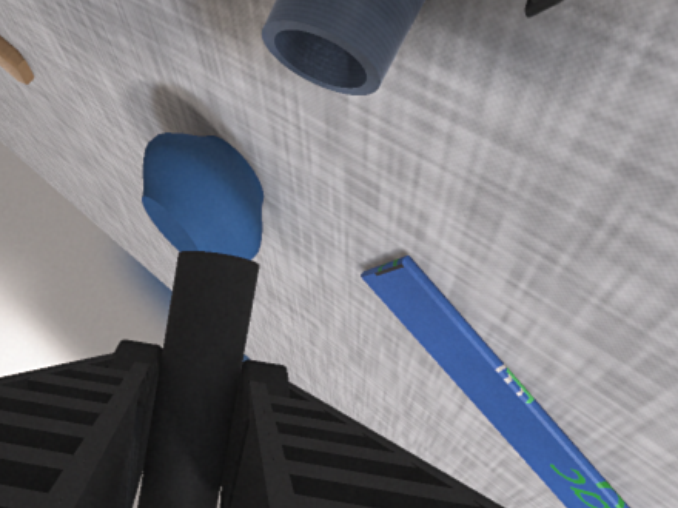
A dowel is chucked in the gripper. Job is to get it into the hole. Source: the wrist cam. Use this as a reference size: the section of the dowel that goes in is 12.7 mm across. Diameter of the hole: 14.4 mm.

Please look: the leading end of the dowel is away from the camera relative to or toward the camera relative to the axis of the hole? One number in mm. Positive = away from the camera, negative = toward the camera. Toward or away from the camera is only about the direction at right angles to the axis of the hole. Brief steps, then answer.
Leading end at (218, 259), hole at (319, 60)
Gap along the axis ≈ 30.5 mm
Pushed straight in, it lands at (317, 59)
Its miss has a component of 0.2 px toward the camera
Scale that way ≈ 2.83 px/mm
Offset = 0.2 / 2.83 = 0.1 mm
Answer: -0.1
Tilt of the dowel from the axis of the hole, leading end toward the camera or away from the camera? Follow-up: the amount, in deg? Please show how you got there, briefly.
If it were straight, the dowel would be seen about 89° from end-on
It's seen about 81° from end-on
Its rear end leans 89 - 81 = 8° toward the camera, so its leading end points away from the camera
Answer: 8 deg away
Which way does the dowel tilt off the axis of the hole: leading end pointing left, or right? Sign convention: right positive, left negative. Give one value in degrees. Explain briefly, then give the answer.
Leading end at (218, 259)
30 mm back along its center line: (186, 448)
If it were straight, that would be at (136, 426)
The difference has a component of 53.8 px right
At about 6.11 px/mm, that's 53.8 / 6.11 = 8.8 mm
Its rear end leans asin(8.8 / 30) = 17° that way, so its leading end points left
Answer: -17
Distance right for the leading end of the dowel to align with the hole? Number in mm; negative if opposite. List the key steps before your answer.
Leading end at (218, 259), hole at (319, 60)
Gap along the axis ≈ 30.5 mm
Pushed straight in, it lands at (317, 59)
Its miss has a component of 2.2 px left
Scale that way ≈ 7.08 px/mm
Offset = 2.2 / 7.08 = 0.3 mm
Answer: 0.3
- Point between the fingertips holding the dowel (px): (194, 404)
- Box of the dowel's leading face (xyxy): [178, 250, 259, 268]
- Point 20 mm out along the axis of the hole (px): (252, 195)
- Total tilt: 19 deg
